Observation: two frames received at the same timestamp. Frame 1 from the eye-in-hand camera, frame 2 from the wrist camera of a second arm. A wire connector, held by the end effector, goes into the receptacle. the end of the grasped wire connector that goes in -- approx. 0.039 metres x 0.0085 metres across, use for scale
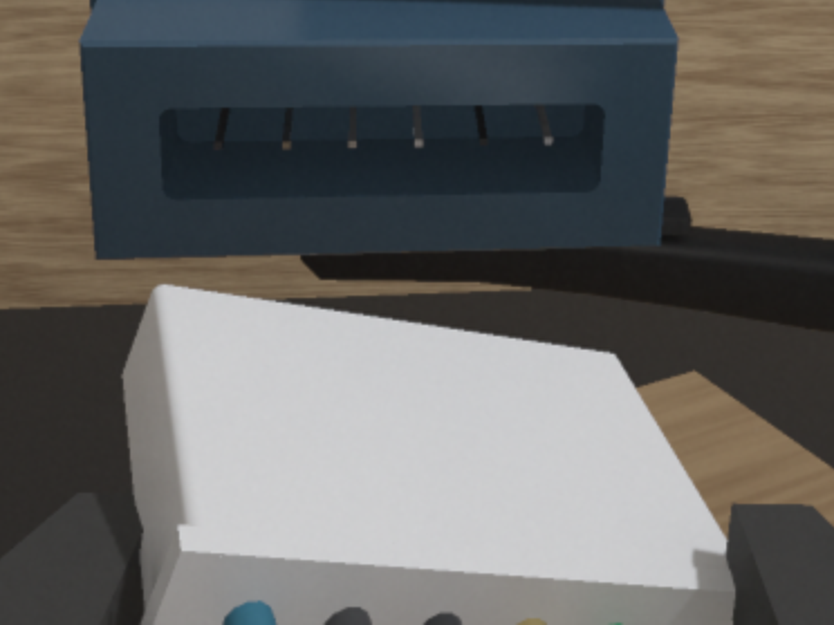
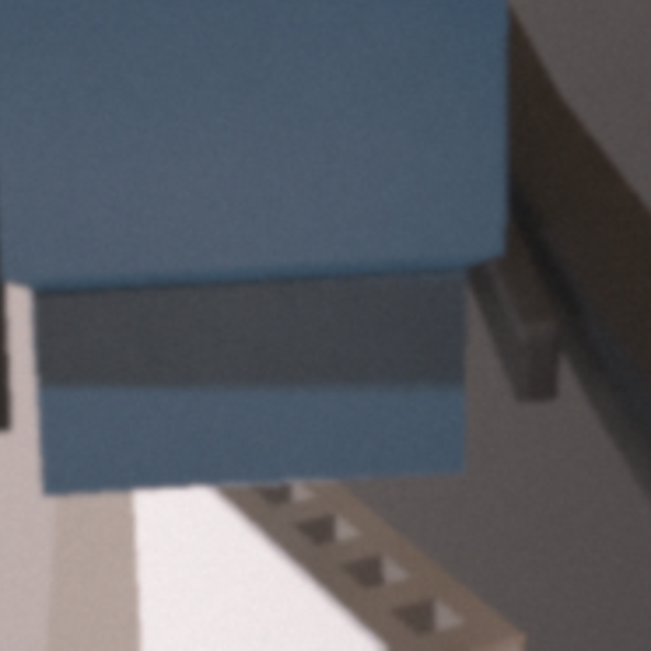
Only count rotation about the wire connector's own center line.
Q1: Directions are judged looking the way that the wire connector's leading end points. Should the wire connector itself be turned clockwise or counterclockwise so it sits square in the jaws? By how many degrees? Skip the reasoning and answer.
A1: counterclockwise, 19 degrees
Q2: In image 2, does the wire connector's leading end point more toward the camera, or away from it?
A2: toward
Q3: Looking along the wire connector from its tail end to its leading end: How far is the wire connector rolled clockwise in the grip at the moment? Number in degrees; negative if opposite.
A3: 19
